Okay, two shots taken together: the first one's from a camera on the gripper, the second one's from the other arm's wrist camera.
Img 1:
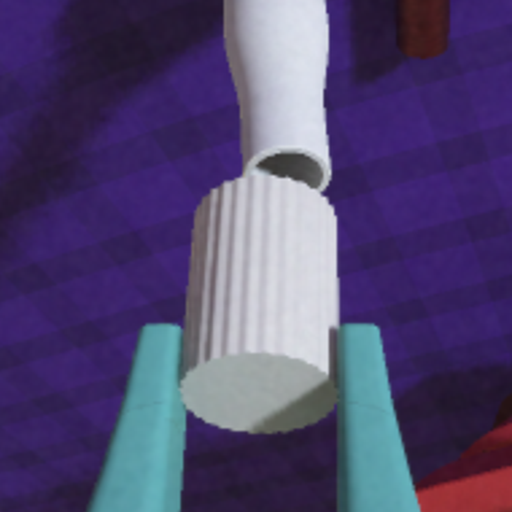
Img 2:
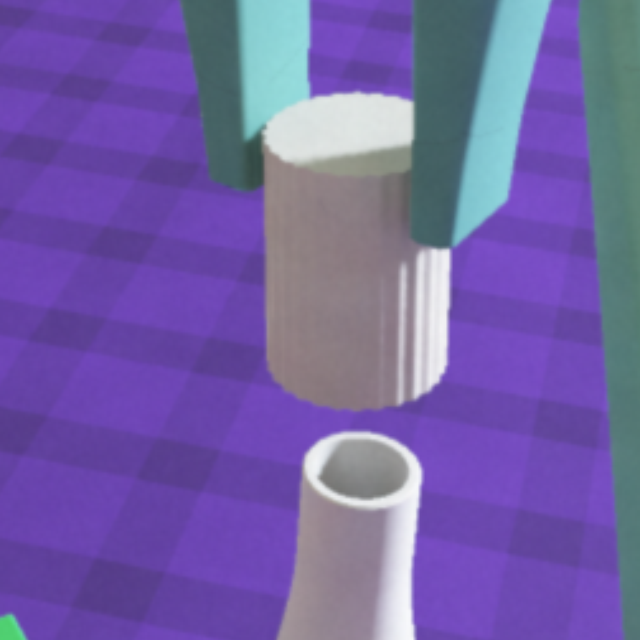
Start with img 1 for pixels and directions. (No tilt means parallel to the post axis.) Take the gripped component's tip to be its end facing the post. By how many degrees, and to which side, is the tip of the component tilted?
4° to the right
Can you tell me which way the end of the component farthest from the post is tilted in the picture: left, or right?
Left
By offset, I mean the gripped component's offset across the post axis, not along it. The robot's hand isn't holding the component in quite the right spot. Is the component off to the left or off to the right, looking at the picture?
It's off to the left.
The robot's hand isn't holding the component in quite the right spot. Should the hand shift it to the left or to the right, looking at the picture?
It should shift it to the right.
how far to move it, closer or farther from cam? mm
farther, 3 mm
